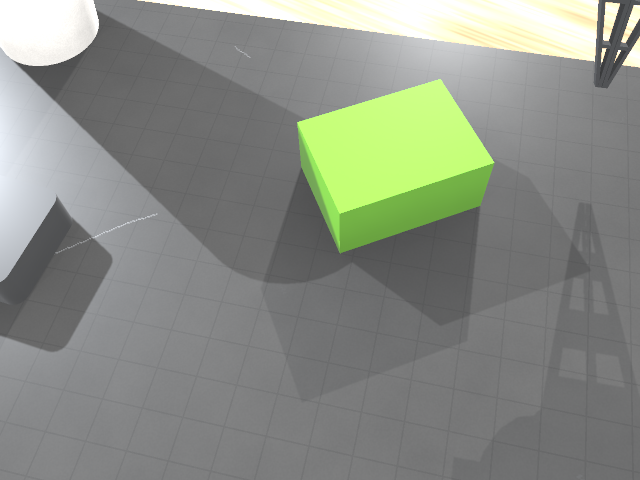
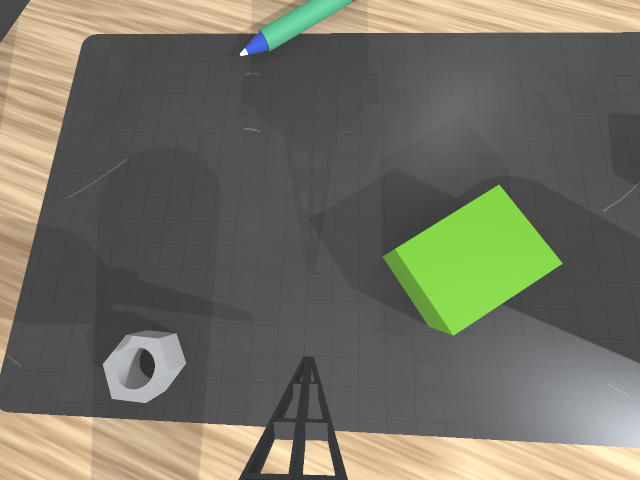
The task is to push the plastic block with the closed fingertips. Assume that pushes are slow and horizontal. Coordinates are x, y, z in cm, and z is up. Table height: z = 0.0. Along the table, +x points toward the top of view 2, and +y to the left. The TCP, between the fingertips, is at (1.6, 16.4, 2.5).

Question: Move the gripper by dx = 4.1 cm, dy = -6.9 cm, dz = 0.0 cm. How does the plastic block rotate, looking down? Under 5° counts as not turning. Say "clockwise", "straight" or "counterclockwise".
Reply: straight

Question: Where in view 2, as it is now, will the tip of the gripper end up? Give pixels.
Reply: (441, 276)

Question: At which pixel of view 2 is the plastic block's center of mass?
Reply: (462, 259)

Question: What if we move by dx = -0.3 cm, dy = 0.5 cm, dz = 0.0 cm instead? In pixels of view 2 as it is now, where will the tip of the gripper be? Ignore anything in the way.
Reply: (297, 367)

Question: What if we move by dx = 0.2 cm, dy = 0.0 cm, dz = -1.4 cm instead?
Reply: (309, 349)
